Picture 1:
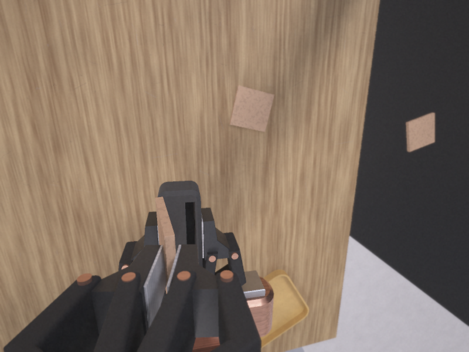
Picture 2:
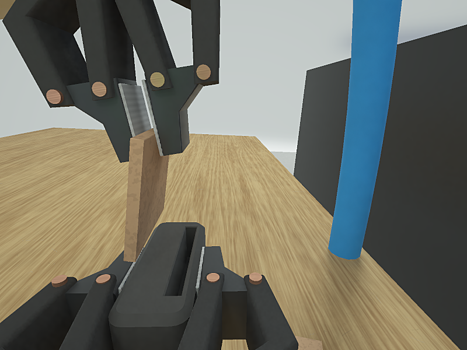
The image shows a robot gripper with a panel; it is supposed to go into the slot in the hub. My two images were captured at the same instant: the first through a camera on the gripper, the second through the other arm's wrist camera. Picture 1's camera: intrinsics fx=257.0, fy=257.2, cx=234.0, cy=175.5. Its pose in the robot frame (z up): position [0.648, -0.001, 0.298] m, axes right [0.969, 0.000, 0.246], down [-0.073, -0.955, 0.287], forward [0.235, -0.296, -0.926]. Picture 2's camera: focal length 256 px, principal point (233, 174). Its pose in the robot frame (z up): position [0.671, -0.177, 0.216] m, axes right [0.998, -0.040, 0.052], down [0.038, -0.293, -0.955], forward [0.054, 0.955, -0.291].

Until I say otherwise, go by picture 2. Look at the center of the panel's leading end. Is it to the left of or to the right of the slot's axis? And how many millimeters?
14.1 mm left

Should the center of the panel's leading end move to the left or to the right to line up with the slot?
Right

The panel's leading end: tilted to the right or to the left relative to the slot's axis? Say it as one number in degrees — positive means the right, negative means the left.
-9

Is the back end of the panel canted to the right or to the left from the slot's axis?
Right

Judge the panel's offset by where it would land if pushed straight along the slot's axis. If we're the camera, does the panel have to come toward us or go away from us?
toward us

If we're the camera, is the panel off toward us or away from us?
away from us
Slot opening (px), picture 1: (191, 236)
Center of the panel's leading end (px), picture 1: (162, 232)
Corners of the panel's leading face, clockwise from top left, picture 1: (155, 197), (162, 196), (168, 264), (161, 266)
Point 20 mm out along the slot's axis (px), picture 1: (192, 255)
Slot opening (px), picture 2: (183, 253)
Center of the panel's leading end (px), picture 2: (147, 230)
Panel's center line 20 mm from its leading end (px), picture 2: (151, 187)
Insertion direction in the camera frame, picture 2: [-0.01, 0.96, 0.30]
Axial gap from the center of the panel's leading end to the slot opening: 6.5 mm
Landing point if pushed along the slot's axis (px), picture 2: (148, 243)
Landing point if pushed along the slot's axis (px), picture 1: (162, 227)

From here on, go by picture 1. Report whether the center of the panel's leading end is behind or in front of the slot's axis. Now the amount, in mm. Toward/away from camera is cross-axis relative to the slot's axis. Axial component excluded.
7.0 mm in front

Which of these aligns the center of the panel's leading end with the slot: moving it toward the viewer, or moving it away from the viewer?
Away

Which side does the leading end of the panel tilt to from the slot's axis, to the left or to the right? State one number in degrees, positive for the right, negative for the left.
-9

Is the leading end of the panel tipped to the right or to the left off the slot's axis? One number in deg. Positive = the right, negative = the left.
-9
